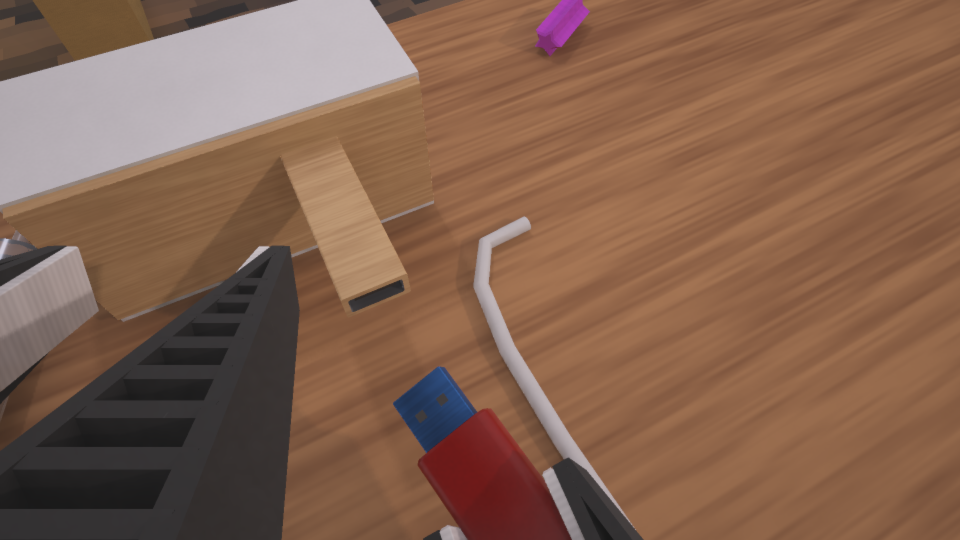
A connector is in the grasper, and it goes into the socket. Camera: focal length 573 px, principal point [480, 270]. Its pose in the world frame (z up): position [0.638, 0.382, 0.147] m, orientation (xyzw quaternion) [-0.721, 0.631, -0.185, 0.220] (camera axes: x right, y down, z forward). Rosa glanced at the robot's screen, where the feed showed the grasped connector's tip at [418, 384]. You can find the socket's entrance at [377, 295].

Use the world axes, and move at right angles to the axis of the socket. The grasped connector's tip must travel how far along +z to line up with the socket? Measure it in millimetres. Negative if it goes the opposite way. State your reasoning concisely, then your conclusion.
Move right ≈ -0.1 mm, along [0.56, -0.83, 0.07]
Move to the far side ≈ -1.7 mm, along [0.04, -0.06, -1.00]
z: -0.1 × 0.07 + -1.7 × -1.0 = 1.7 mm
Answer: 1.7
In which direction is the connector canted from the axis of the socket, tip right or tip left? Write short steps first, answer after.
Tip at [418, 384]
30 mm back along its center line: [510, 513]
If it were straight, that would be at [485, 528]
The difference has a component of 29.7 px right
At about 5.6 px/mm, that's 29.7 / 5.6 = 5.3 mm
Its tail end leans asin(5.3 / 30) = 10° that way, so its tip points left
Answer: Left
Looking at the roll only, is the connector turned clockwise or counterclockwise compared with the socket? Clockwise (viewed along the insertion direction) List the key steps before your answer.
Across its tip, its midline runs from [395, 403] to [441, 365]
Matched to the socket, that would run from [393, 402] to [442, 367]
So it's rolled about 20° counterclockwise
Answer: Counterclockwise
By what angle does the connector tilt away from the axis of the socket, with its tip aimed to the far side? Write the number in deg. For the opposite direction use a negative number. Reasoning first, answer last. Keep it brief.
If it were straight, the connector would be seen about 67° from end-on
It's seen about 79° from end-on
Its tail end leans 79 - 67 = 12° to the far side, so its tip points to the near side
Answer: -12
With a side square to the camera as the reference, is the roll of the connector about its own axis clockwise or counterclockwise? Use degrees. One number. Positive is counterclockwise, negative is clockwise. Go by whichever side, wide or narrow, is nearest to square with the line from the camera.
13
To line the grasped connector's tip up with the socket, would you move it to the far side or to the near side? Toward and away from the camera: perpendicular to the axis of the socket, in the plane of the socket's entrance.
Near side
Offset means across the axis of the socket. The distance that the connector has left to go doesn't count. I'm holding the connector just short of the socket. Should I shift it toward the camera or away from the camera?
I should shift it toward the camera.
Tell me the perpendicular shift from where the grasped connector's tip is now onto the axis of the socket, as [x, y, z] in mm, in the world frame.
[-0.1, 0.1, 1.7]
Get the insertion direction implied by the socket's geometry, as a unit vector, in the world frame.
[0.83, 0.56, 0.00]
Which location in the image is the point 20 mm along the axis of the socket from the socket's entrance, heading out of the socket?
[412, 372]
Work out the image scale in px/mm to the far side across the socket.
2.5
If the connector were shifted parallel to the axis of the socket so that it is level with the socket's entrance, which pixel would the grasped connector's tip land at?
[379, 299]
